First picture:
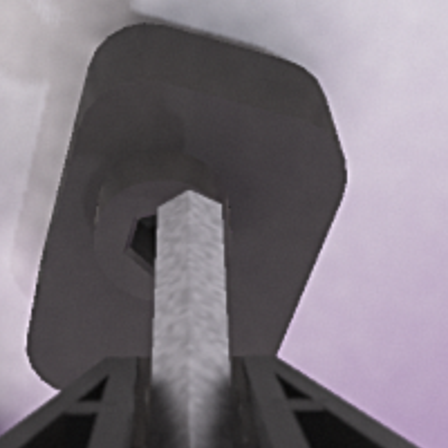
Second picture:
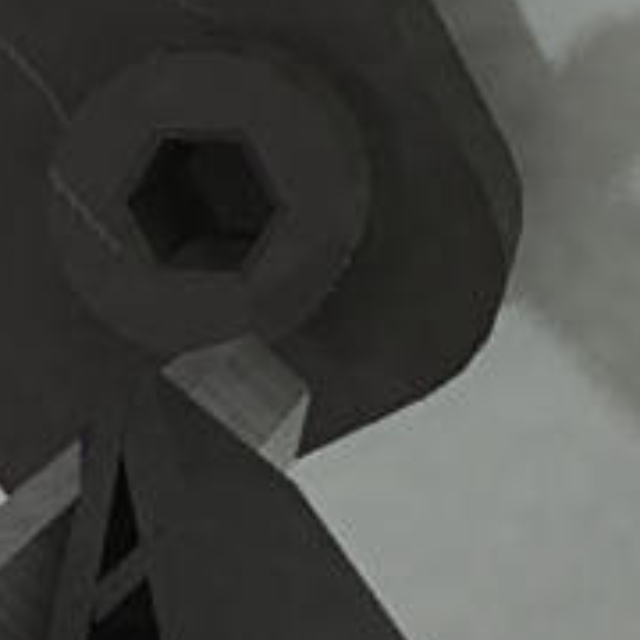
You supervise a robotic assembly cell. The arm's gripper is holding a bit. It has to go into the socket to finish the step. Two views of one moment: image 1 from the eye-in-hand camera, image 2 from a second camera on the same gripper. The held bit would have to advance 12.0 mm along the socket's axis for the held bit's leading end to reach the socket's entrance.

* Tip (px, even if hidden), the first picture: (190, 219)
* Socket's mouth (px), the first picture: (162, 242)
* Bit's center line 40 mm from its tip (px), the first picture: (191, 427)
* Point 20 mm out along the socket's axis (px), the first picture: (162, 319)
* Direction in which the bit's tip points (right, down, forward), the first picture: [0.01, -0.65, 0.76]
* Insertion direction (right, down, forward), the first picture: [0.00, -0.60, 0.80]
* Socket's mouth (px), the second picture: (198, 208)
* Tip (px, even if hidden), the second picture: (238, 407)
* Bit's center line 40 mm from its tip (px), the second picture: (67, 585)
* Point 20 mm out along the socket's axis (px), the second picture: (136, 270)
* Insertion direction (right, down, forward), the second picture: [0.23, -0.26, 0.94]
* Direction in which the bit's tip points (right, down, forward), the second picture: [0.26, -0.21, 0.94]
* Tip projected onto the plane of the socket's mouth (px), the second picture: (268, 360)
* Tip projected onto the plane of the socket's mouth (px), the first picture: (189, 178)
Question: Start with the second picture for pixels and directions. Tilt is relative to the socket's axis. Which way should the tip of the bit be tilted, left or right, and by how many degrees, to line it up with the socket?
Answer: Left, 2 degrees
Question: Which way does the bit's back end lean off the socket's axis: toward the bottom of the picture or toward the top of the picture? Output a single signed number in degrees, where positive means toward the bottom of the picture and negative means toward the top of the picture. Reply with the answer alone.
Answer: -3
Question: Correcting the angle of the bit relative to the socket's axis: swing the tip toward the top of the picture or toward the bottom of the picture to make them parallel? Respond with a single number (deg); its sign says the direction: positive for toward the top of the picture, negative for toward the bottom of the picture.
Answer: 3
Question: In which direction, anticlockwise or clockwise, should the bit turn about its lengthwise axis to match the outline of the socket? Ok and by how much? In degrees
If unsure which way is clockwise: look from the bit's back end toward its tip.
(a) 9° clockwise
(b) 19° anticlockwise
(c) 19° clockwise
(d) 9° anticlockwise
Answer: c
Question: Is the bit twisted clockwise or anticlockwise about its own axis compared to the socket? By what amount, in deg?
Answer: Anticlockwise, 19°
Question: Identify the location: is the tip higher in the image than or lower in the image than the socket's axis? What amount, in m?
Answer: Lower, 0.0098 m
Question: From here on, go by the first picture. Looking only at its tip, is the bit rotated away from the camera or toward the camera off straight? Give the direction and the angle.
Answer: Toward the camera, 4°
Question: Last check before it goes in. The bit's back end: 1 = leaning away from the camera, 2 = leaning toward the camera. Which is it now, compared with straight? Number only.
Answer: 1
